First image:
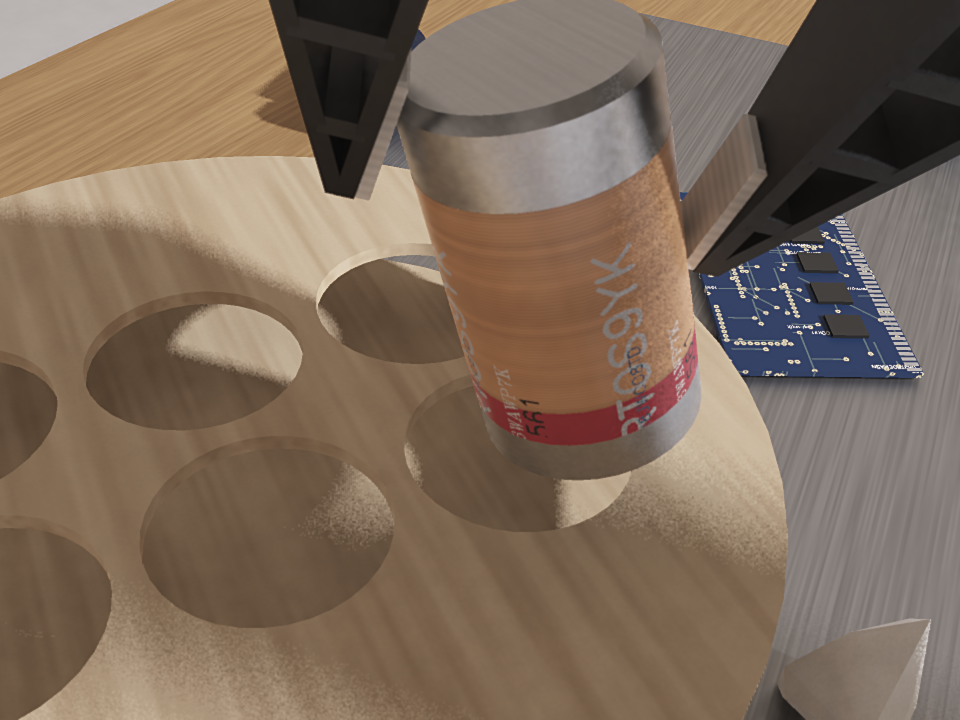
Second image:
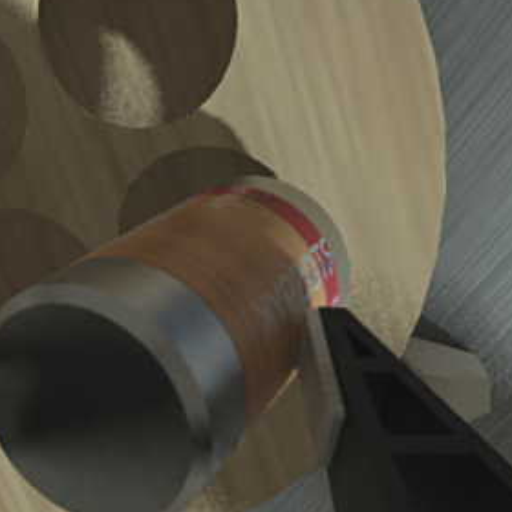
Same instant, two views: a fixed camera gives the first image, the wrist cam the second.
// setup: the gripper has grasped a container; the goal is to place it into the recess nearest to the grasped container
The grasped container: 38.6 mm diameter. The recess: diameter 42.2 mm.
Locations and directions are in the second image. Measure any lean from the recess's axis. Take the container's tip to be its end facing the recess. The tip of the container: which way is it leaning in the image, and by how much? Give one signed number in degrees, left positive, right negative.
-14°

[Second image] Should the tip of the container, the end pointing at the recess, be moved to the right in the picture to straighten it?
No

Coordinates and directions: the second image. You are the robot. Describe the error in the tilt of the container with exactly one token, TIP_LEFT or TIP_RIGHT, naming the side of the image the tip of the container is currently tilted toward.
TIP_RIGHT

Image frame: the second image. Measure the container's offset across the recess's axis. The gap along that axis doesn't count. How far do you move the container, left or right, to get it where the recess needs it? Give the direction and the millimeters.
12.2 mm left

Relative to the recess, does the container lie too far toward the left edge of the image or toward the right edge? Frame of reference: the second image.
It lies too far toward the right edge.

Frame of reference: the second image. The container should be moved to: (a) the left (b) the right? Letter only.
a
